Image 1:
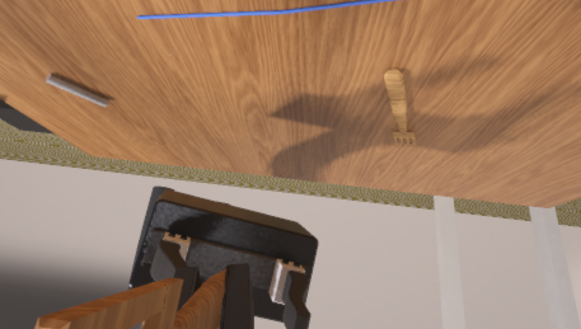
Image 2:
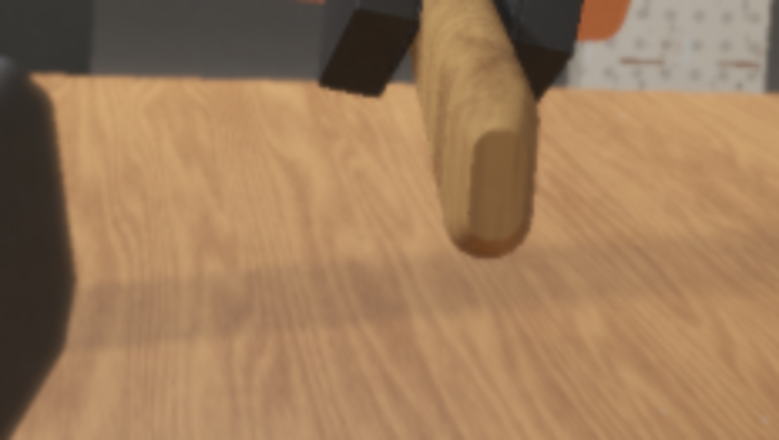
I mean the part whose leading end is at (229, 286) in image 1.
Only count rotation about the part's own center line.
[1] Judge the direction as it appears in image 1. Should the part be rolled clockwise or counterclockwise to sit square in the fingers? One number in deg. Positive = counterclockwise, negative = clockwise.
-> 10

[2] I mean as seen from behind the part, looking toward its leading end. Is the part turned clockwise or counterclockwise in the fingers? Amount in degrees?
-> clockwise, 10 degrees

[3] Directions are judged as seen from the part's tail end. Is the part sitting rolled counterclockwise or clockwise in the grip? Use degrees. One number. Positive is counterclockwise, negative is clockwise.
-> -10

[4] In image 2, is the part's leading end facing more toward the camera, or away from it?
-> toward

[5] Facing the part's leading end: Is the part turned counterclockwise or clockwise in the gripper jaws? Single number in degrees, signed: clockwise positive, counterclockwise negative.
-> -10
